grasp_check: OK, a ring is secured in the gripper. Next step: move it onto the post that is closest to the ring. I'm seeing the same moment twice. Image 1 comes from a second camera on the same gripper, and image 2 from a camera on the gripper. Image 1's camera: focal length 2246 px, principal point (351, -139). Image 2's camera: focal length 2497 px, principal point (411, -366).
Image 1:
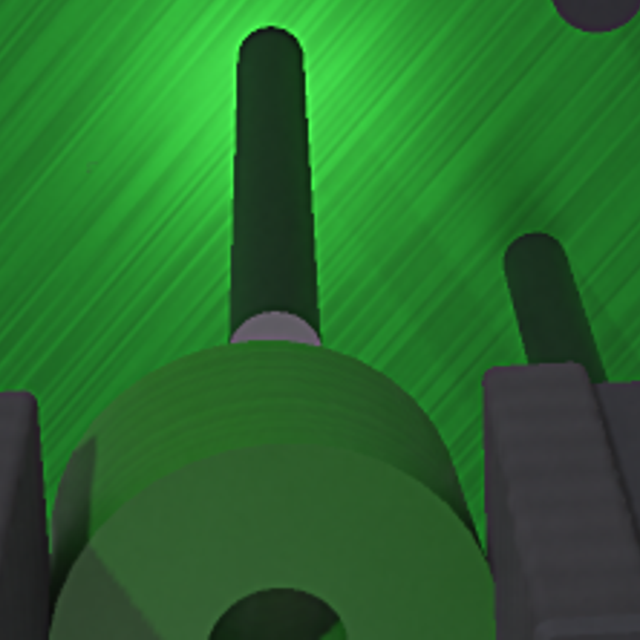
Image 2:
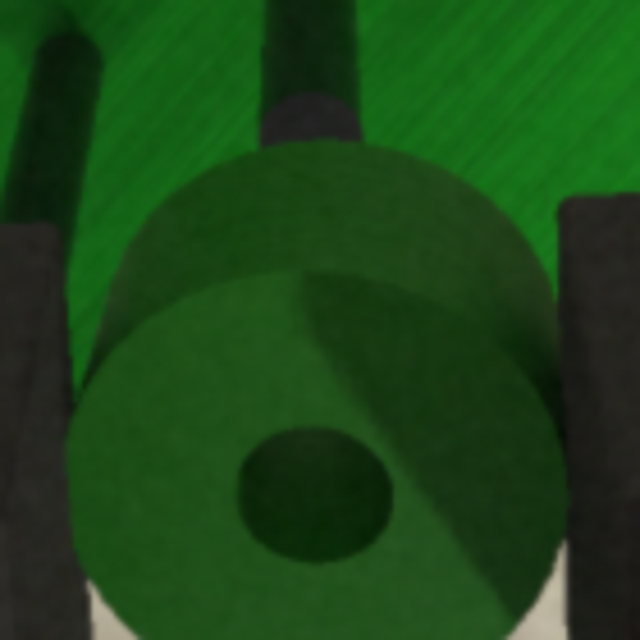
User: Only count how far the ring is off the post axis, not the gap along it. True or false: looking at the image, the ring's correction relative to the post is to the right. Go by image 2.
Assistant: False
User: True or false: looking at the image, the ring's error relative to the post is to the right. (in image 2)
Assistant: True
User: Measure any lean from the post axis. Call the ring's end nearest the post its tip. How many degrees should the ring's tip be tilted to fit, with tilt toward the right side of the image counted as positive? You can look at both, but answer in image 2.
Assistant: -5°
